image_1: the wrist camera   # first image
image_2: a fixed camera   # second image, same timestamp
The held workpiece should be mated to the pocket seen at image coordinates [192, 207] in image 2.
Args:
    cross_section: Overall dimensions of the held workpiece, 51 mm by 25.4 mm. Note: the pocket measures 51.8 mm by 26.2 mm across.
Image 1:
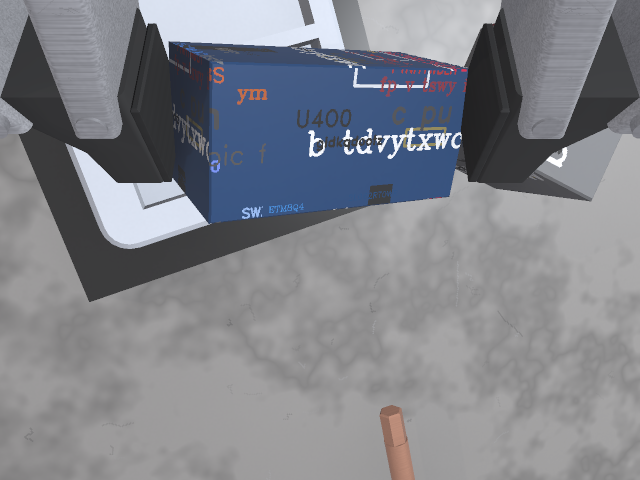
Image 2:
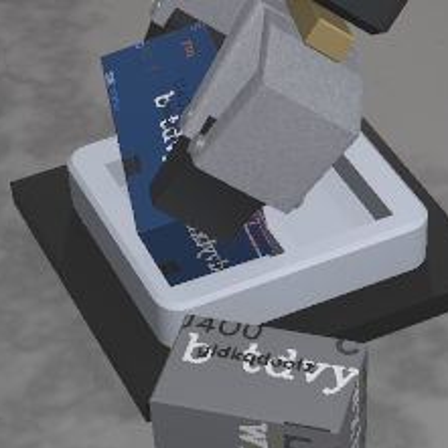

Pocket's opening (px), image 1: [232, 122]
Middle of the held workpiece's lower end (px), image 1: [292, 110]
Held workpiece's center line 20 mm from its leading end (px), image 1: [339, 135]
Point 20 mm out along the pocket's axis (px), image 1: [241, 118]
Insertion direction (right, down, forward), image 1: [-0.25, -0.17, 0.95]
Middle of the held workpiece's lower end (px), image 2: [202, 183]
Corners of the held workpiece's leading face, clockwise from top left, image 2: [134, 117], [231, 83], [274, 253], [170, 287]
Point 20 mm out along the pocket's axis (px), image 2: [187, 142]
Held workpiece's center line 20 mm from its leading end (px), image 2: [176, 135]
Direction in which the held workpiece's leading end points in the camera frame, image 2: [0.27, 0.39, 0.88]
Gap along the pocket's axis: 16.3 mm
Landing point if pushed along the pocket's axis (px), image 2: [205, 235]
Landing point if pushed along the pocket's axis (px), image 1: [278, 114]
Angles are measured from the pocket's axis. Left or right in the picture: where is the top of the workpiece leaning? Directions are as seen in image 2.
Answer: Left
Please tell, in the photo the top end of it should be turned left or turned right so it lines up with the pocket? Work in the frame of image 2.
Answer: right
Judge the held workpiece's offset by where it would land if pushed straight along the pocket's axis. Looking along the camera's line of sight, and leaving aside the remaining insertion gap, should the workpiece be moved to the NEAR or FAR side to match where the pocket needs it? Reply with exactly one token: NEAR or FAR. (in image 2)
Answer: FAR
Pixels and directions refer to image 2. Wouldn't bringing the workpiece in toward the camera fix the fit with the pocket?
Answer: No
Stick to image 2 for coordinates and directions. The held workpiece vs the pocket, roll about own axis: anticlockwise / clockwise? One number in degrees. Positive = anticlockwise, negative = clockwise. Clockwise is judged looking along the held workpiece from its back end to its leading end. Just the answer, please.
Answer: -16
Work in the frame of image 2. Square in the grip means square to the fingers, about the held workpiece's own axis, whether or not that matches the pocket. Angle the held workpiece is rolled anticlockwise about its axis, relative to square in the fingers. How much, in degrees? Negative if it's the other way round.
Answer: -6
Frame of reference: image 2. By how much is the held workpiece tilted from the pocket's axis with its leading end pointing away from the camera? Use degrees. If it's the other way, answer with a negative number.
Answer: 16
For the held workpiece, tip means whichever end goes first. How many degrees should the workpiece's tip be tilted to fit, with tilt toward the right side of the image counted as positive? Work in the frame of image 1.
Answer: 14°
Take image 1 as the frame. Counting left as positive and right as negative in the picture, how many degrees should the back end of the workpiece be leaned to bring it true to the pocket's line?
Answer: 14°
